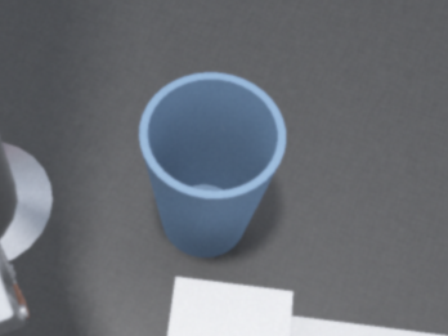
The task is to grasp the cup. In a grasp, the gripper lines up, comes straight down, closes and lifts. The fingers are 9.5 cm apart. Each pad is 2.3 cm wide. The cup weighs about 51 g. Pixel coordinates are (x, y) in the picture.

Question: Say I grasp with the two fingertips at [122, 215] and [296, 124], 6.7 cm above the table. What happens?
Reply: It's held firmly, and lifts cleanly.
